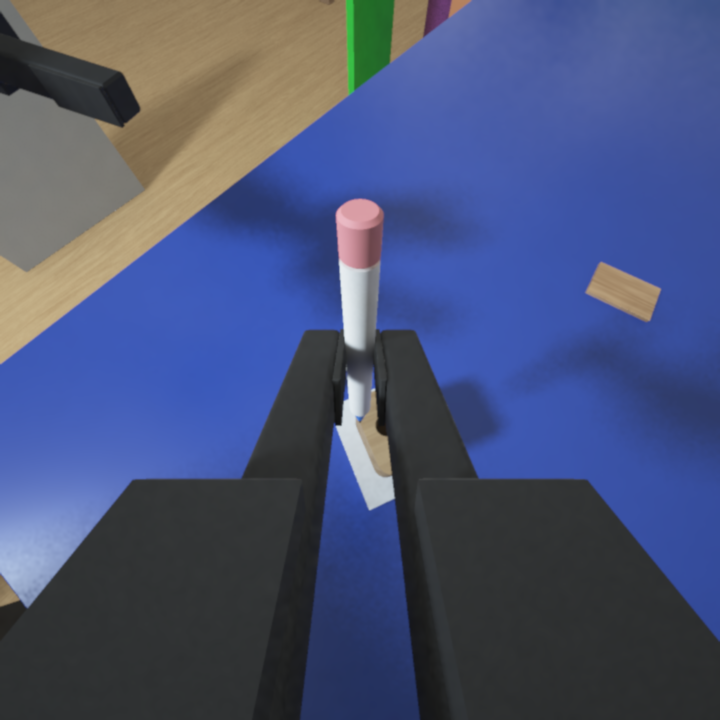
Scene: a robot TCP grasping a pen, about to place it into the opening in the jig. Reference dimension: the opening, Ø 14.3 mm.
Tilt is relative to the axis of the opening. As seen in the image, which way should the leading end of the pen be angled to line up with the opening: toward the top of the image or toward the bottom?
top
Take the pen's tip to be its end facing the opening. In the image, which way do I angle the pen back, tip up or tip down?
Tip up
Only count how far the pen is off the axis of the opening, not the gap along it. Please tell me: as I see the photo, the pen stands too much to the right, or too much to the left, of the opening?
Too much to the left
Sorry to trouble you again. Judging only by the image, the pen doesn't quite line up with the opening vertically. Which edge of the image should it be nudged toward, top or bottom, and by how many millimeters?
Top, 5.4 mm
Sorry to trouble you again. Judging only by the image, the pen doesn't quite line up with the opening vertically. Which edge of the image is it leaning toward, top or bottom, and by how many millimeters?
Bottom, 5.4 mm
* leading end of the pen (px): (360, 421)
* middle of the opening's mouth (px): (386, 425)
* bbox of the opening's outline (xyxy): [375, 414, 397, 436]
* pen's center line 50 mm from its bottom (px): (360, 376)
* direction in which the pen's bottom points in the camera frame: [0.00, 0.53, 0.85]
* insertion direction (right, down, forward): [0.00, 0.38, 0.92]
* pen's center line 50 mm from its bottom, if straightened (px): (360, 396)
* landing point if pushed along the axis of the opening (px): (359, 433)
